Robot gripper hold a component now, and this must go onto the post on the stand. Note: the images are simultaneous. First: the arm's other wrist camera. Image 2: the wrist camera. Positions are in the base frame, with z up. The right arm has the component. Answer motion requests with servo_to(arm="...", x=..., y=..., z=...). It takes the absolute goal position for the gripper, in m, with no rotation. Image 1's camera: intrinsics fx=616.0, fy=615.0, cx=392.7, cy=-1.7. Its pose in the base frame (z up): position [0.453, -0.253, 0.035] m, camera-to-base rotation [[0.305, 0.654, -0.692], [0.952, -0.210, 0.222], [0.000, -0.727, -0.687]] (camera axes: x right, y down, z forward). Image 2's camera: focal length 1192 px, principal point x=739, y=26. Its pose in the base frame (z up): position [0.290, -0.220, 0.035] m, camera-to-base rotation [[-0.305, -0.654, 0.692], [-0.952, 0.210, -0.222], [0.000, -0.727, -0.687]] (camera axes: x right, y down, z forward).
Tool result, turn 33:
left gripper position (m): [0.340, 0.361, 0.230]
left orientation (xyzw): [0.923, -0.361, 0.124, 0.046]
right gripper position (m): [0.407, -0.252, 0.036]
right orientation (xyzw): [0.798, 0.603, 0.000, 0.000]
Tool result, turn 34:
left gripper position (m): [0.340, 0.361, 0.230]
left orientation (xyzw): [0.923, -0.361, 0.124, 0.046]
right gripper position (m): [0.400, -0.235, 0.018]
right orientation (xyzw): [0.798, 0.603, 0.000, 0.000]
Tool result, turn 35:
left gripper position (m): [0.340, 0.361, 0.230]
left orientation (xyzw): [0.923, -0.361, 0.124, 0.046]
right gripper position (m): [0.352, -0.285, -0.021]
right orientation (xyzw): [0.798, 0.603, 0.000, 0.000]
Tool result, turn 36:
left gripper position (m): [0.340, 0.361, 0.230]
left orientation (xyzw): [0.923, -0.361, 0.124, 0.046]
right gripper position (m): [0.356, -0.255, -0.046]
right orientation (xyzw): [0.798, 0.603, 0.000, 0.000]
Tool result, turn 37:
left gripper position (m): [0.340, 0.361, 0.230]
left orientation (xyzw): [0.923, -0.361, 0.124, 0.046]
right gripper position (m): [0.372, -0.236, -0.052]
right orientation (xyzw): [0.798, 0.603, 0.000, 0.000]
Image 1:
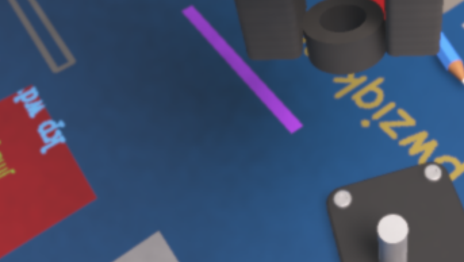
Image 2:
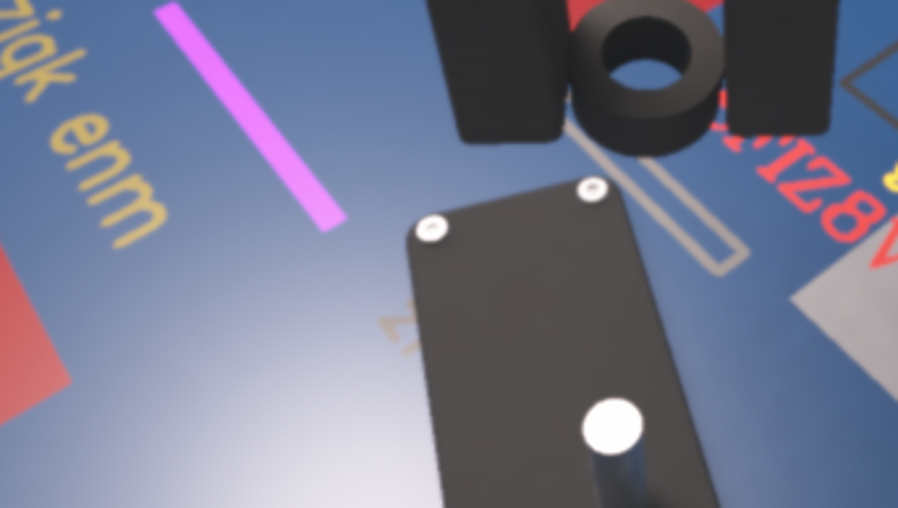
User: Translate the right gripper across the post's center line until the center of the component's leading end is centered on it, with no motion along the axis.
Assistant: servo_to(arm="right", x=0.376, y=-0.228, z=-0.052)
